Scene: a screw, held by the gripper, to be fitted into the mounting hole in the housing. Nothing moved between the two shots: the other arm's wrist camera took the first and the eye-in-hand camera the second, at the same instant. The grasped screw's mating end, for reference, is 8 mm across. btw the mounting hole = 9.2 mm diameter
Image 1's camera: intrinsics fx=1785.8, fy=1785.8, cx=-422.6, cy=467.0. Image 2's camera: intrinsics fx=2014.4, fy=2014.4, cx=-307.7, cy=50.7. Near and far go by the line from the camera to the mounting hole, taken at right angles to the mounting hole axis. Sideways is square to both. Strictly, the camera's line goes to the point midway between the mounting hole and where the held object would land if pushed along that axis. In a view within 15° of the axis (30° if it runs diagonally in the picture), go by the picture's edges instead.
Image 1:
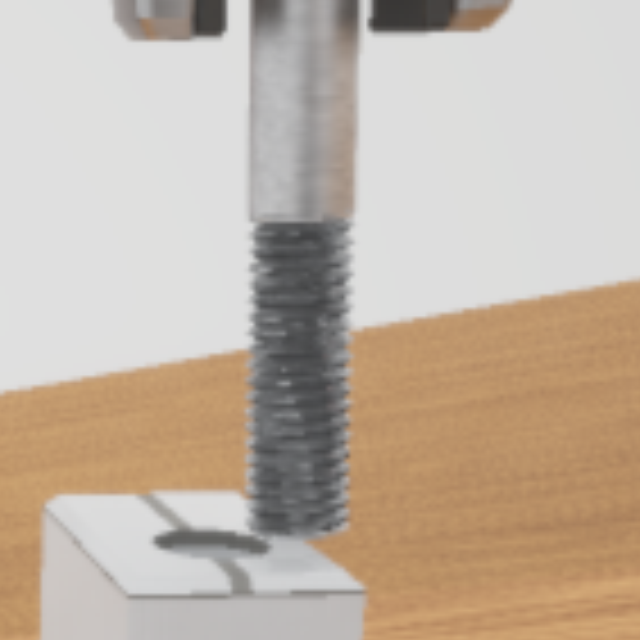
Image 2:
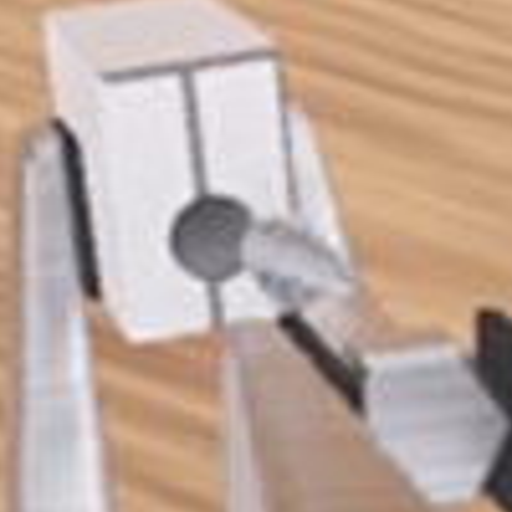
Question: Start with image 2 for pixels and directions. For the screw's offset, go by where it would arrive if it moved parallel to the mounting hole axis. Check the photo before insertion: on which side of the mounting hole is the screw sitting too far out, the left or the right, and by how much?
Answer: The right, 6.3 mm
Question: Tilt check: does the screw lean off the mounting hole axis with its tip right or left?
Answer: right
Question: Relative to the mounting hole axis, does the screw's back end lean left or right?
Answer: left
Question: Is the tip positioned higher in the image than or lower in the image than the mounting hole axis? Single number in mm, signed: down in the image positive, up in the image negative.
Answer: +0.7
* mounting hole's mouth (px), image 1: (211, 543)
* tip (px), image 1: (295, 528)
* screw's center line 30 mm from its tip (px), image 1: (302, 150)
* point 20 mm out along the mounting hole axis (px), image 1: (224, 299)
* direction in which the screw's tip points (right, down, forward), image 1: [0.07, 0.97, 0.22]
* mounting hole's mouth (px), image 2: (214, 237)
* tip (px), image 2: (283, 250)
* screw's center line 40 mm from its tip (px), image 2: (393, 396)
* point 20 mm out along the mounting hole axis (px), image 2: (265, 301)
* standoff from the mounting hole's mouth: 1.6 mm
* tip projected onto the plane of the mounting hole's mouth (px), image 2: (279, 245)
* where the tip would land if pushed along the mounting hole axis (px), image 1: (294, 547)
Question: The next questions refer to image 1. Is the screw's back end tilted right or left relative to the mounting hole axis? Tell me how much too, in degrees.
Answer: left, 3 deg
